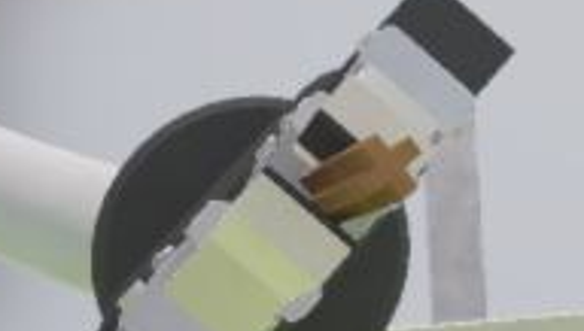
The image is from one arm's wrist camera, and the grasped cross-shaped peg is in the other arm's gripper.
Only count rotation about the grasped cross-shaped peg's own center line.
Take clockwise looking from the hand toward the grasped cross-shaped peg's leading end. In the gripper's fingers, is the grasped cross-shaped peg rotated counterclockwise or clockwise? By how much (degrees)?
counterclockwise, 9.4°
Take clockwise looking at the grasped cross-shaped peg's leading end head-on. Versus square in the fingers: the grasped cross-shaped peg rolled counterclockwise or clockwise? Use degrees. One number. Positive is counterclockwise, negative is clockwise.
-9.4
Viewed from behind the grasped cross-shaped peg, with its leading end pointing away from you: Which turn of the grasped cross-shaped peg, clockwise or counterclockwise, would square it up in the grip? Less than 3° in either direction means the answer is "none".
clockwise
